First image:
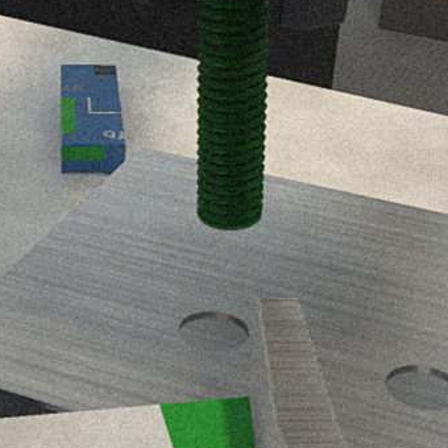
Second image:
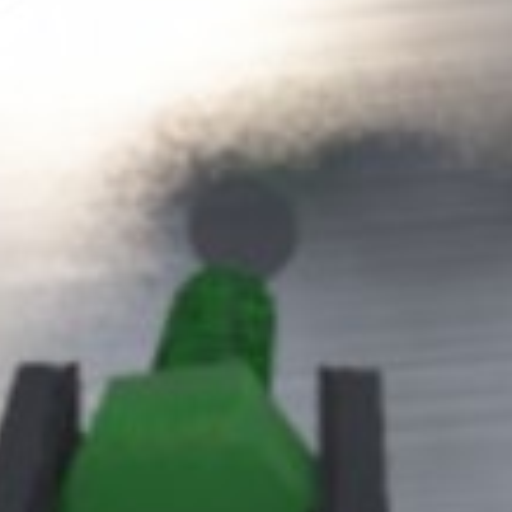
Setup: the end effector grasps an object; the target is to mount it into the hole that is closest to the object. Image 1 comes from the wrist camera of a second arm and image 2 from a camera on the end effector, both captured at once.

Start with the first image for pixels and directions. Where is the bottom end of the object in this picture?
(229, 215)
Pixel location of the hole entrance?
(213, 330)
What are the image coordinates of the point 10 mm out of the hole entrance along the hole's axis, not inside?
(217, 286)
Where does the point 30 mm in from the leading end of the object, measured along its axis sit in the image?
(232, 55)
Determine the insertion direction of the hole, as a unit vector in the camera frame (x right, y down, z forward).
[-0.03, 0.83, 0.56]
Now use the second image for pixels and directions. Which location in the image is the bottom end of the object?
(223, 316)
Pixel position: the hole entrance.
(242, 232)
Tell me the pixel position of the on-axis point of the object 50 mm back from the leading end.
(189, 492)
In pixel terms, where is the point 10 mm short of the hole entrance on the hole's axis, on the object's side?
(235, 256)
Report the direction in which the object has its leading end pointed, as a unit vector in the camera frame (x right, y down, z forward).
[0.02, -0.14, 0.99]
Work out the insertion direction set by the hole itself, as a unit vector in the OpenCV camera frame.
[0.06, -0.18, 0.98]
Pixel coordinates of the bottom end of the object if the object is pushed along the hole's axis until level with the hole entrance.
(242, 255)
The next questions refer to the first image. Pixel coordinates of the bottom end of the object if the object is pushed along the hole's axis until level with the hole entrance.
(220, 324)
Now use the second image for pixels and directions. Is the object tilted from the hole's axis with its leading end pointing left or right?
Left
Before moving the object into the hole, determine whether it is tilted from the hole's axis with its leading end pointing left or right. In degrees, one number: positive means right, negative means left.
-2
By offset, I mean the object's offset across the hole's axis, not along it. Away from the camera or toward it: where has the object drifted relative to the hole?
Away from it
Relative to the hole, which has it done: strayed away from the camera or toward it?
away
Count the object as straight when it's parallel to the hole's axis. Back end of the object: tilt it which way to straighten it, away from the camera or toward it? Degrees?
Away from the camera, 3°
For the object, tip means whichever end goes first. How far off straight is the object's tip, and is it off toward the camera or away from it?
3°, away from the camera
